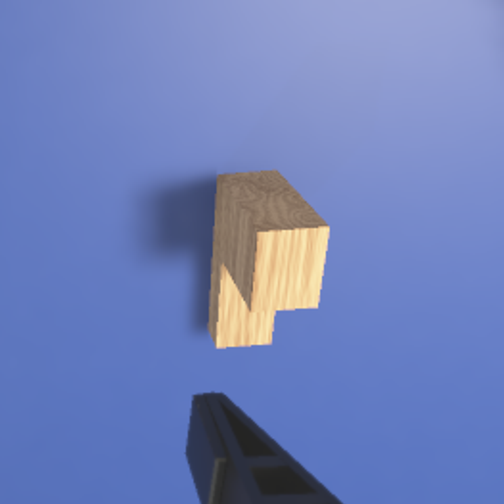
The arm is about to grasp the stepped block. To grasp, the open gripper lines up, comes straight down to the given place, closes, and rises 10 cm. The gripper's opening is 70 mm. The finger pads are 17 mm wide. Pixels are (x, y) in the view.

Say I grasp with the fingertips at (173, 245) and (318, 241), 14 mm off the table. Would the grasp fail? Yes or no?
No
